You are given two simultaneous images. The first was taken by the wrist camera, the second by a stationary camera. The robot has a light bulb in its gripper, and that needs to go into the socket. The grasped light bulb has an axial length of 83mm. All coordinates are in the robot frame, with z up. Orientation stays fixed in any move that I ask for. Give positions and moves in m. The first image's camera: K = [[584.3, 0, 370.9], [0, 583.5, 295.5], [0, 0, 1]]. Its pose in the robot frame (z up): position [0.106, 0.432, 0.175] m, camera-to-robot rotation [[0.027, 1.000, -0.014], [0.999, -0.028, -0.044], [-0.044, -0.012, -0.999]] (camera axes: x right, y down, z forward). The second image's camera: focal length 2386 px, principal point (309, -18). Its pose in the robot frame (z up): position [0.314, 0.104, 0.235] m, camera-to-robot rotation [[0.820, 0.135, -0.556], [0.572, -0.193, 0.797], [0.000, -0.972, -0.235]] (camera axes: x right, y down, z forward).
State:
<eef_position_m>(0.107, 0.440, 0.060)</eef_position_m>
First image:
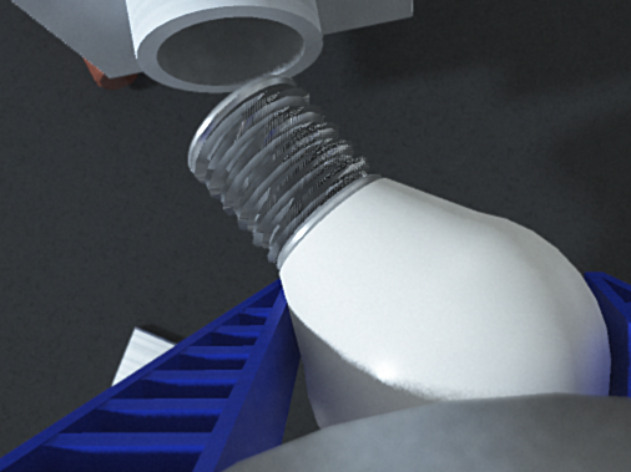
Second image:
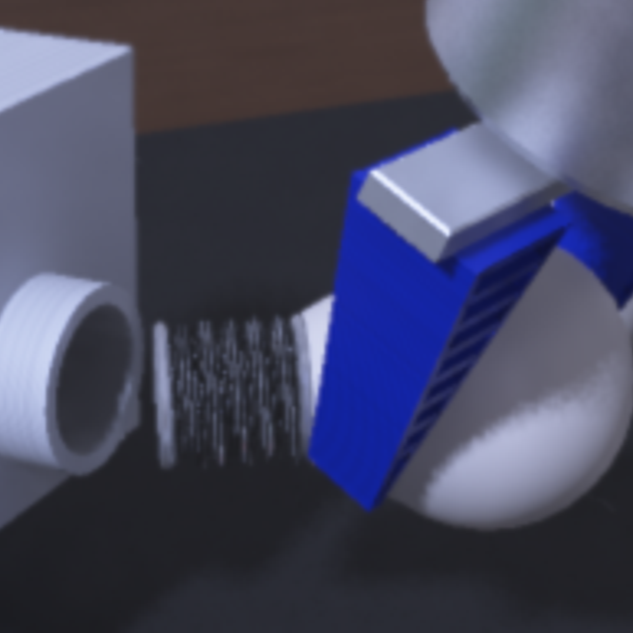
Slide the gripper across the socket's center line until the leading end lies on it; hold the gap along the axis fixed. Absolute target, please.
(0.107, 0.441, 0.060)
